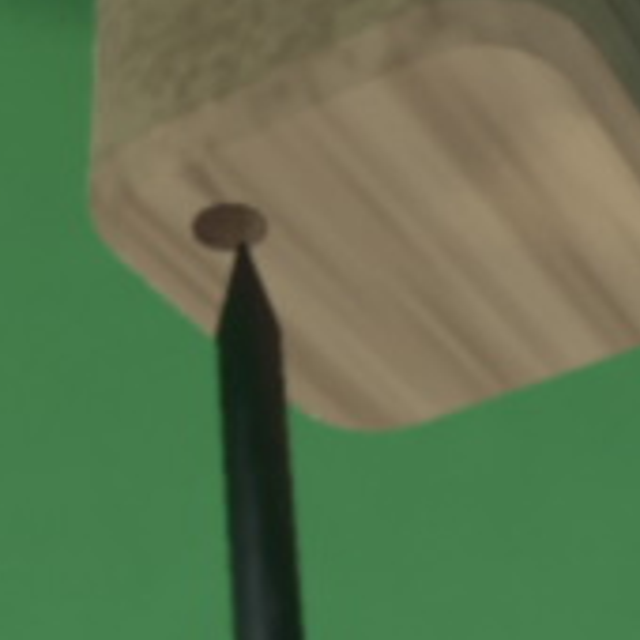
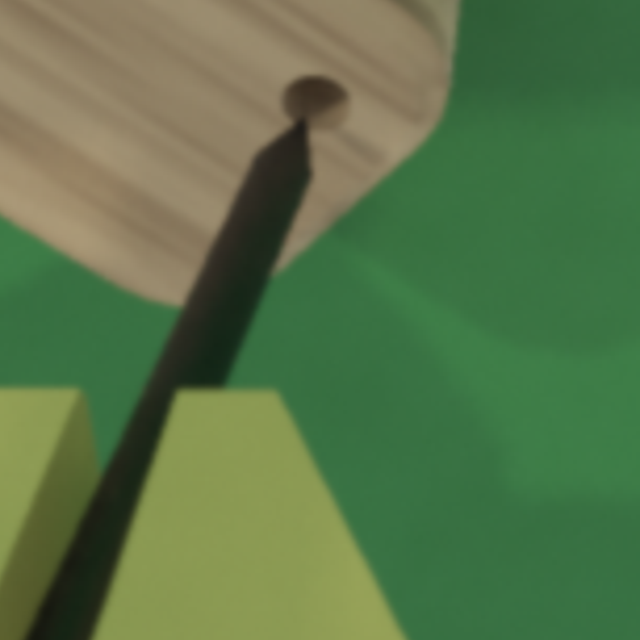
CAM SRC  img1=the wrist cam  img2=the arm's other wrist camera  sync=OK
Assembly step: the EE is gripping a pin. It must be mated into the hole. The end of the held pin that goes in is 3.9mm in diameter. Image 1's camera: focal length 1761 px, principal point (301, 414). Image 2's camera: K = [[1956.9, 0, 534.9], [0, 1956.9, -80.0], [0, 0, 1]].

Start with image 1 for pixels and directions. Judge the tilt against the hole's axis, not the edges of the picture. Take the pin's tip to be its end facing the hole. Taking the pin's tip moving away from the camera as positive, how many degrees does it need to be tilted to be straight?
9°
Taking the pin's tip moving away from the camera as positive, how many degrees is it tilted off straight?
-9°
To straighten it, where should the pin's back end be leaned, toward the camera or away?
It should be leaned toward the camera.
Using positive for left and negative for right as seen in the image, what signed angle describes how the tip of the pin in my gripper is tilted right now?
2°
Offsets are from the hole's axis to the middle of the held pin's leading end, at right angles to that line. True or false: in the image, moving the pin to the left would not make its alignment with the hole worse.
True
